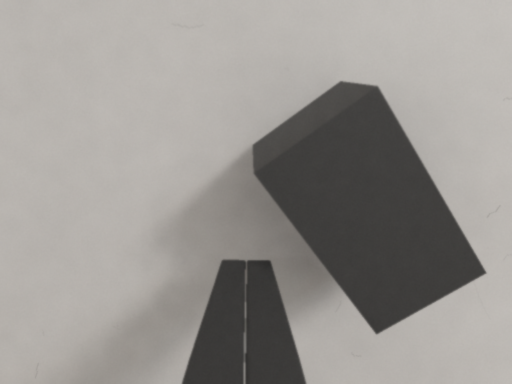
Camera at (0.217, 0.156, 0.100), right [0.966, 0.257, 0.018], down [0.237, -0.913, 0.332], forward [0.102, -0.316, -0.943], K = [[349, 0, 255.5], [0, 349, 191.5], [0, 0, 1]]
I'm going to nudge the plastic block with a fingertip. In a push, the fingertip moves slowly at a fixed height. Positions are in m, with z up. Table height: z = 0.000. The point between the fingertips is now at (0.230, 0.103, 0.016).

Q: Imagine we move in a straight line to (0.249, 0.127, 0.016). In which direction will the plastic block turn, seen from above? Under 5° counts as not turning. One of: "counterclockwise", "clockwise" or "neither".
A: neither

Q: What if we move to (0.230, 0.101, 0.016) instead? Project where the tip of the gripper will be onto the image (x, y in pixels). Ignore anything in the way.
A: (244, 281)

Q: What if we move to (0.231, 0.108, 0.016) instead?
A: (253, 262)

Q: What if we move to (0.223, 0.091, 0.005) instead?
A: (217, 284)
